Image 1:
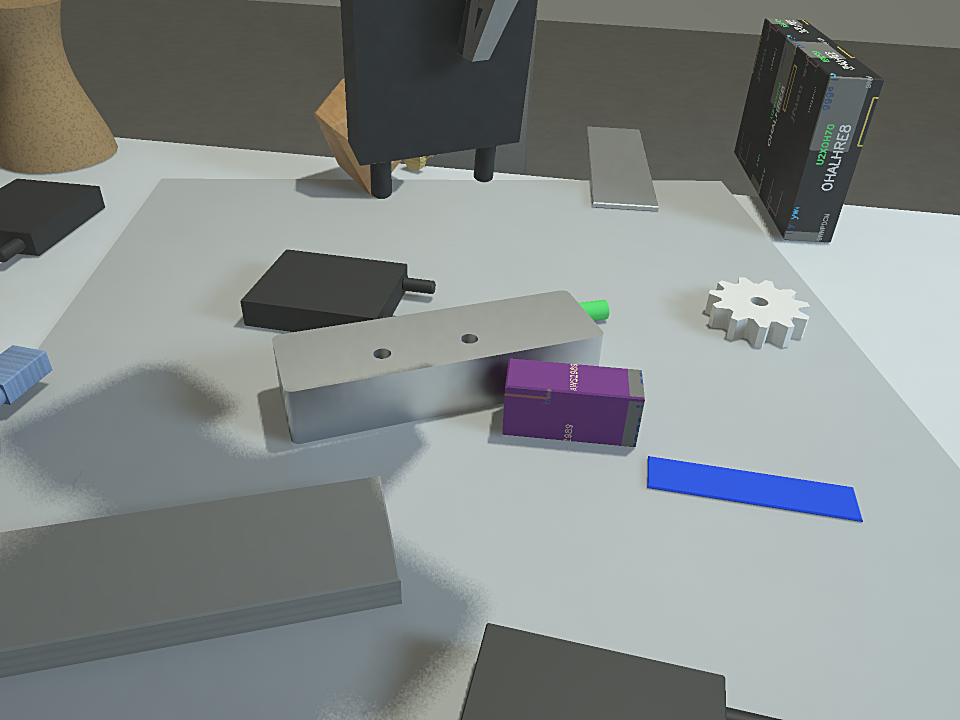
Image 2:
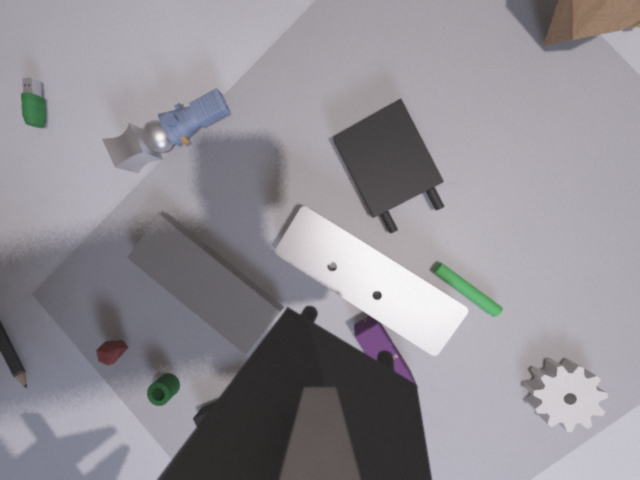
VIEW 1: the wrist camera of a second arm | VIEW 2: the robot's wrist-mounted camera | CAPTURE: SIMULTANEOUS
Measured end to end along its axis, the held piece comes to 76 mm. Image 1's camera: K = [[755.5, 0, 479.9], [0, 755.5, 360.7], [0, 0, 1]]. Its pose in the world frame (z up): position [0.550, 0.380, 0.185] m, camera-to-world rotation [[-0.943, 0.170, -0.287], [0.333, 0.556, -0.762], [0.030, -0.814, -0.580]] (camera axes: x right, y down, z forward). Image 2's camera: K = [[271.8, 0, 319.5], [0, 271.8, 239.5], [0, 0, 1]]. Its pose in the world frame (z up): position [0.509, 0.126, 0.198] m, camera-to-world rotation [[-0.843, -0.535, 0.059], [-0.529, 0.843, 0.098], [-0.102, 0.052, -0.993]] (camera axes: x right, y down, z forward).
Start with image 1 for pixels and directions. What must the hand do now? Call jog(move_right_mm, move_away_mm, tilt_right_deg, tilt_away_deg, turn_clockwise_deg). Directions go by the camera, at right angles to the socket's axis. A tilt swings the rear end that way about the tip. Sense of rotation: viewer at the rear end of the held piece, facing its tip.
jog(-2.9, 8.5, -2, 12, 3)

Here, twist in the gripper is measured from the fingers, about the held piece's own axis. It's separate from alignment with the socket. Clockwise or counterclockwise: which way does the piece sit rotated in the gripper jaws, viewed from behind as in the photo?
Clockwise
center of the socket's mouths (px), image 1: (426, 346)
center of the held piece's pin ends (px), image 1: (433, 185)
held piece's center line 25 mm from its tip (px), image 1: (436, 113)
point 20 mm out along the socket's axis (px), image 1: (425, 300)
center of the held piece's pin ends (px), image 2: (347, 333)
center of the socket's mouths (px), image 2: (354, 280)
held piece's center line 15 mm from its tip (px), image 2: (341, 357)
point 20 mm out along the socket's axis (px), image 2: (355, 288)
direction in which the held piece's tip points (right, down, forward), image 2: [0.22, -0.21, 0.95]
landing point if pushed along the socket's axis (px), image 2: (347, 292)
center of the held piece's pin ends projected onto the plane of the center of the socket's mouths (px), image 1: (434, 359)

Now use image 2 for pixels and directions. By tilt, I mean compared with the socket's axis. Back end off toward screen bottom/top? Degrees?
Toward screen bottom, 9°
